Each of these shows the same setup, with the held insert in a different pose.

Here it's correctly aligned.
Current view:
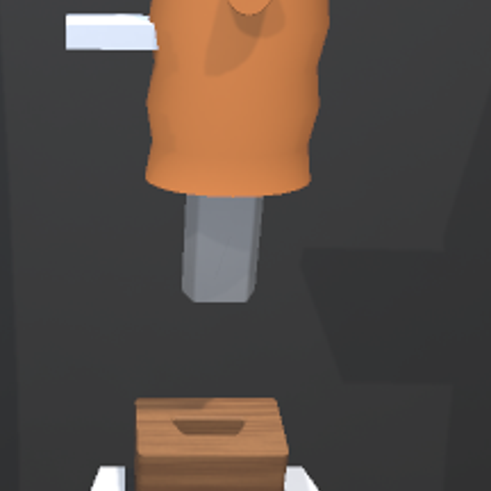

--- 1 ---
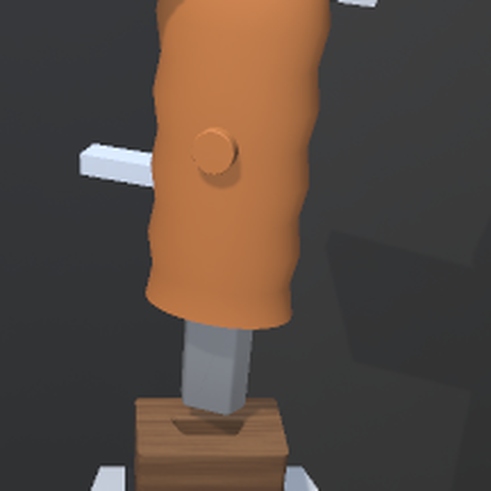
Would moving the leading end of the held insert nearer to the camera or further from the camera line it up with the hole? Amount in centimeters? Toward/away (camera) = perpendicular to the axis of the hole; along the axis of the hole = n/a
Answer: nearer, 0.1 cm

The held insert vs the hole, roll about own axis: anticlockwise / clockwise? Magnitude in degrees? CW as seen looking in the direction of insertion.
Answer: clockwise, 24°

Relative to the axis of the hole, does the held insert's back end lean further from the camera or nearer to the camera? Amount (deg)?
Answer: 0°

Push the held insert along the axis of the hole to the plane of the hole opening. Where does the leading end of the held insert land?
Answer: [208, 419]

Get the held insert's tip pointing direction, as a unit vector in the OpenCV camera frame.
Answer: [-0.03, 0.79, 0.62]

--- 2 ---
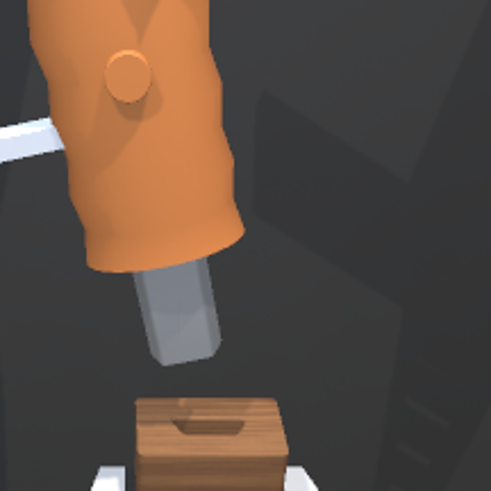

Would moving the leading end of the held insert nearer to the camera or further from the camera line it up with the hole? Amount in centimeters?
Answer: further, 0.2 cm

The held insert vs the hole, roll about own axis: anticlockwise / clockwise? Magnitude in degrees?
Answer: 0°

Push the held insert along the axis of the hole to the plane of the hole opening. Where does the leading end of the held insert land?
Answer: [183, 432]

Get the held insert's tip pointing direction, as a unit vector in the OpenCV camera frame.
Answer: [0.20, 0.78, 0.60]

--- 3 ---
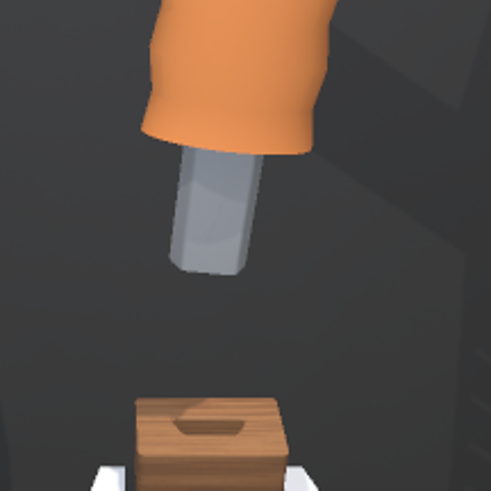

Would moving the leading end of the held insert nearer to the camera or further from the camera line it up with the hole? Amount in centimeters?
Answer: further, 0.3 cm

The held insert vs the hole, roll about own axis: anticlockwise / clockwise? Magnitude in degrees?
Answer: clockwise, 2°

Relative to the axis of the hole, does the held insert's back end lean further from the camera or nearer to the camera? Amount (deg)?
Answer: further, 5°

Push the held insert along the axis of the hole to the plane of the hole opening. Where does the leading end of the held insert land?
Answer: [196, 438]

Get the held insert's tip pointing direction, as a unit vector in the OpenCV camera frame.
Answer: [-0.10, 0.83, 0.55]

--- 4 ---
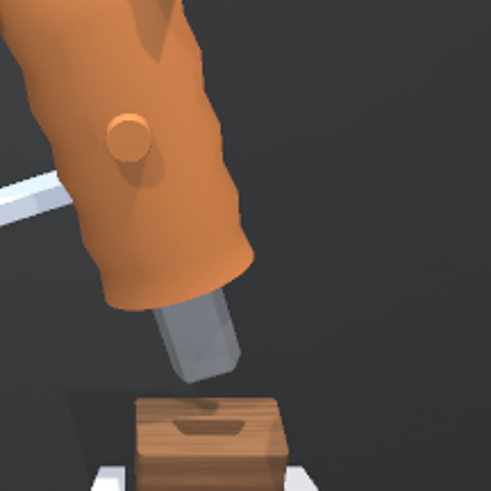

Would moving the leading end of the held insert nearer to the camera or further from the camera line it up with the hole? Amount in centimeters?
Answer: nearer, 0.2 cm

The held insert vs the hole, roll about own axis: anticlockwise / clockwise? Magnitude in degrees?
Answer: anticlockwise, 1°

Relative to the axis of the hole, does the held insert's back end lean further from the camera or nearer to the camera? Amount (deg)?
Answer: nearer, 8°

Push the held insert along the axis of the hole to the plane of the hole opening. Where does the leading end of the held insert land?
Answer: [205, 418]

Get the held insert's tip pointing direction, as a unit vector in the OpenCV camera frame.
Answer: [0.29, 0.68, 0.67]

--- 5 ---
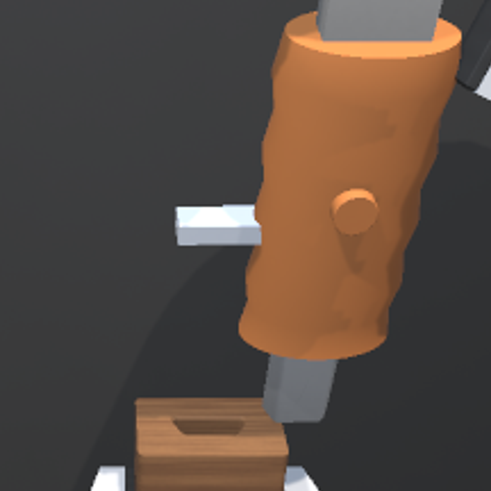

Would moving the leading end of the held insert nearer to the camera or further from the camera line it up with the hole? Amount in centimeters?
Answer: nearer, 0.4 cm

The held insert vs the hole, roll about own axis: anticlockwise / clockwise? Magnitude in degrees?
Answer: anticlockwise, 2°

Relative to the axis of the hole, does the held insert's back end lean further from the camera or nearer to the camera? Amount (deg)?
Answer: nearer, 11°

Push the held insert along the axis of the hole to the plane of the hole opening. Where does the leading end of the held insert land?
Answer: [295, 416]

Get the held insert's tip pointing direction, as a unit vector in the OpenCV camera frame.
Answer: [-0.03, 0.65, 0.76]

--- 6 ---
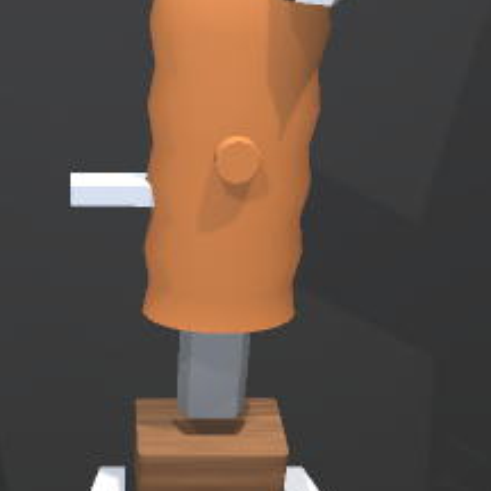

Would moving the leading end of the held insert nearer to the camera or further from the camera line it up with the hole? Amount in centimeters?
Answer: 0.0 cm

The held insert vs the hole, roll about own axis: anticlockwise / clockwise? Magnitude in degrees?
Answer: 0°

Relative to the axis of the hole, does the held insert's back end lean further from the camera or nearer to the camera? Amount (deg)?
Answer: 0°

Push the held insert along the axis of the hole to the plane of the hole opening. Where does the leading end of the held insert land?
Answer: [209, 425]

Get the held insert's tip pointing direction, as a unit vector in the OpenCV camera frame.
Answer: [-0.02, 0.79, 0.62]

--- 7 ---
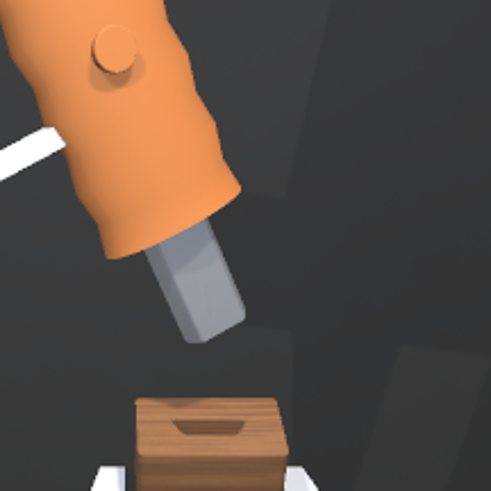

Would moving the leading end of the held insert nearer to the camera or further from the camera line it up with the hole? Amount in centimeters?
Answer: nearer, 0.3 cm

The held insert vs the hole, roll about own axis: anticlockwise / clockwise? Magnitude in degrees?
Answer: anticlockwise, 19°

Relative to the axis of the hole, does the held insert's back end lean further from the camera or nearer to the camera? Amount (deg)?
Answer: further, 7°

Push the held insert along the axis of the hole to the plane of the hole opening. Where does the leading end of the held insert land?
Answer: [213, 411]

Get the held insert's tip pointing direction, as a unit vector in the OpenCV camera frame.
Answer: [0.41, 0.80, 0.44]
